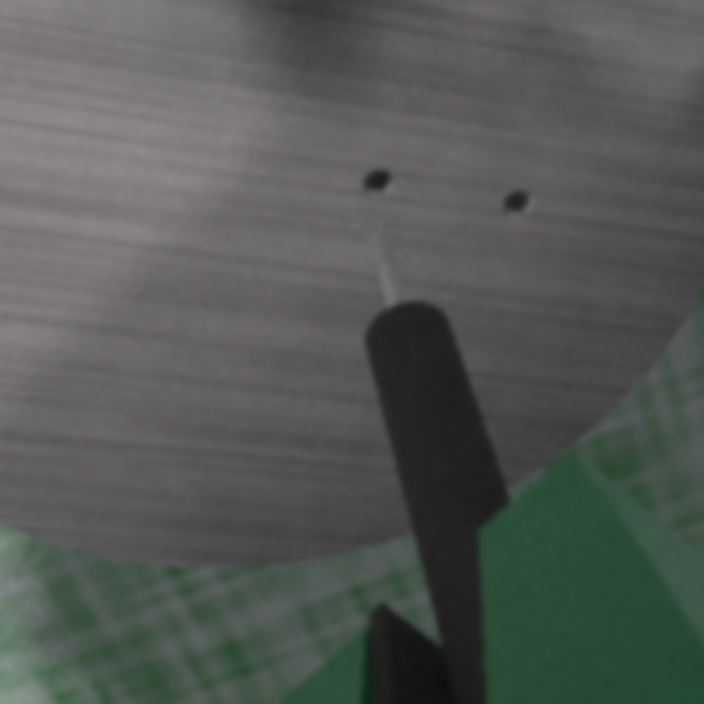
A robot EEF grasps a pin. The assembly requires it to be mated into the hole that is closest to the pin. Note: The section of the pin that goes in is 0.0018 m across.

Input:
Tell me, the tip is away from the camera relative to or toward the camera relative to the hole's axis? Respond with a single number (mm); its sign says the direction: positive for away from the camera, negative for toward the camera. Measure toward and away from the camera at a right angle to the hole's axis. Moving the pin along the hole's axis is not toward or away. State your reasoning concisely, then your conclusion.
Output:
Tip at (369, 207), hole at (378, 183)
Gap along the axis ≈ 4.9 mm
Pushed straight in, it lands at (358, 174)
Its miss has a component of 15.4 px toward the camera
Scale that way ≈ 9.15 px/mm
Offset = 15.4 / 9.15 = 1.7 mm
Final answer: -1.7
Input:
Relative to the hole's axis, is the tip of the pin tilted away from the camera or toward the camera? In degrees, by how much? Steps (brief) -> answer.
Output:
If it were straight, the pin would be seen about 39° from end-on
It's seen about 40° from end-on
Its tail end leans 40 - 39 = 1° away from the camera, so its tip points toward the camera
Final answer: 1° toward
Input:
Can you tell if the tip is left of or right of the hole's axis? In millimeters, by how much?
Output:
1.4 mm left
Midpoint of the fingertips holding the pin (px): (511, 633)
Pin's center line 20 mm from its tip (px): (423, 387)
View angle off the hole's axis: 38°
